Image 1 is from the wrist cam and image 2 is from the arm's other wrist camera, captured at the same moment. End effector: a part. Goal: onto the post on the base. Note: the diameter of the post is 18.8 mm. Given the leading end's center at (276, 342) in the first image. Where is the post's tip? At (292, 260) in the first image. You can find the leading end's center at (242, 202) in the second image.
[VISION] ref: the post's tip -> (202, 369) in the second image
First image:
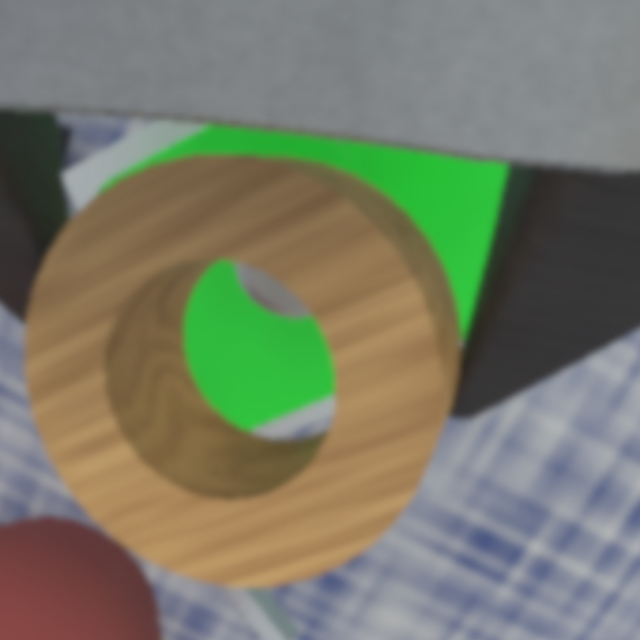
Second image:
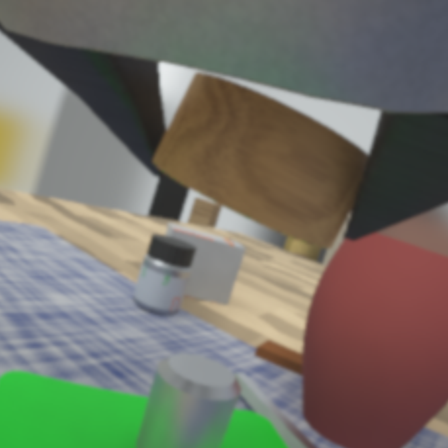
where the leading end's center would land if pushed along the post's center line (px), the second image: (193, 360)
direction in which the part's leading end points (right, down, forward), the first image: [0.31, -0.27, 0.91]
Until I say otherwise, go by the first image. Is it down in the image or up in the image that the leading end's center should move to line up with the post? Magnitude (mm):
3.1 mm up
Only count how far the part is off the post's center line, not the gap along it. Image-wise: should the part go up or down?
Up
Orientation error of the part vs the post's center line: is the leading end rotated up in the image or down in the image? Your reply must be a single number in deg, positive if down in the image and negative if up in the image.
3
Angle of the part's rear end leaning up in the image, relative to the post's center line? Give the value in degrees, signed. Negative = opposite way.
3
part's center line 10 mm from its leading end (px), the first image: (247, 361)
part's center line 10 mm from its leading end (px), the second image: (264, 159)
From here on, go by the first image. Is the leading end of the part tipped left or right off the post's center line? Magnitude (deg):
9° right
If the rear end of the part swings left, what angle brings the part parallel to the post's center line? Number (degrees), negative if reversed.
-9
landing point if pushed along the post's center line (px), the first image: (310, 281)
